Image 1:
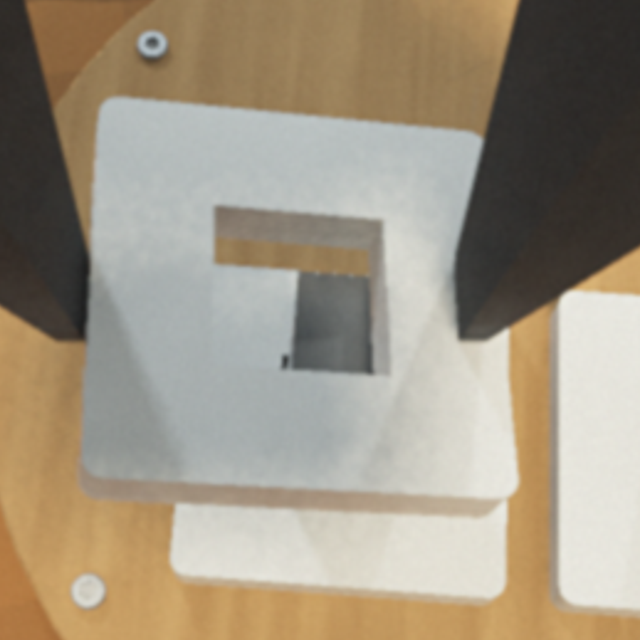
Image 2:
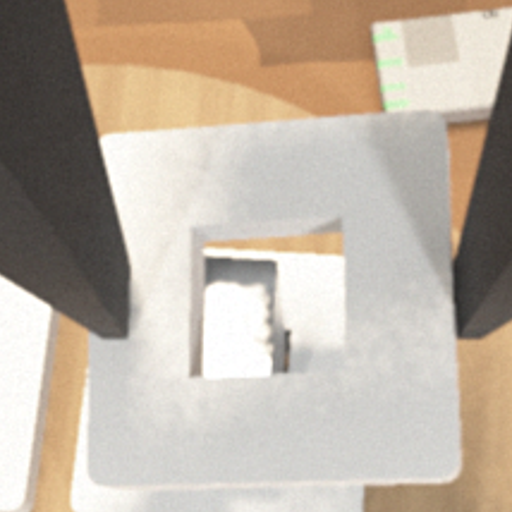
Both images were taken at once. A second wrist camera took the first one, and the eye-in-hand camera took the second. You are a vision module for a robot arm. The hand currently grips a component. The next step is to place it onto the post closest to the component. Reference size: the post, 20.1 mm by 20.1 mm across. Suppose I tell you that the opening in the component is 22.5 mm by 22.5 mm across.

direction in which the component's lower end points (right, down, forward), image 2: [0.18, 0.20, 0.96]
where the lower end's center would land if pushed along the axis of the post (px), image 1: [286, 335]
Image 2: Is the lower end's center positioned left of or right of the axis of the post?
right
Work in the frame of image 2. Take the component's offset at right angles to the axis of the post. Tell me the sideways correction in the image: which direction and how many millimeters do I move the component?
Left, 10.4 mm
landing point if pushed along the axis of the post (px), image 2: [278, 323]
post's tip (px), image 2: [208, 315]
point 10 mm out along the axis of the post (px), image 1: [373, 319]
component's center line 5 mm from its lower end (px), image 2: [270, 301]
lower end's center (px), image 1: [288, 317]
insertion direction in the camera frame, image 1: [-0.02, 0.34, 0.94]
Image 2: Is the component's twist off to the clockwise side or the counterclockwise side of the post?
counterclockwise
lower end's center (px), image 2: [277, 309]
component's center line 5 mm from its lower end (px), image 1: [296, 300]
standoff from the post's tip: 6.8 mm
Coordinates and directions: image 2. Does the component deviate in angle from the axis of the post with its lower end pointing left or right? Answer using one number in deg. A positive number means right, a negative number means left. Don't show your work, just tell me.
10
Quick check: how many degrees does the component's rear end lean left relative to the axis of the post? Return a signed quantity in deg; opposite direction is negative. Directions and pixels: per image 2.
10
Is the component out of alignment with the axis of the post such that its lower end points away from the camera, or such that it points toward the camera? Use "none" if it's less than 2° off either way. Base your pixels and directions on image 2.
away
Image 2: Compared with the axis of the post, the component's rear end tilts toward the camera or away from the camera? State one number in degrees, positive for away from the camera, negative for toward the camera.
-4
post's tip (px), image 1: [366, 344]
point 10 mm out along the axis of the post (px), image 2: [202, 294]
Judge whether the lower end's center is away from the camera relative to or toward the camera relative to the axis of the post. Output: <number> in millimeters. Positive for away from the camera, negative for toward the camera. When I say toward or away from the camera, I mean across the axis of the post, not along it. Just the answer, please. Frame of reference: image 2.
-3.3
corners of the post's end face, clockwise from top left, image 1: [297, 271], [442, 281], [438, 421], [288, 410]
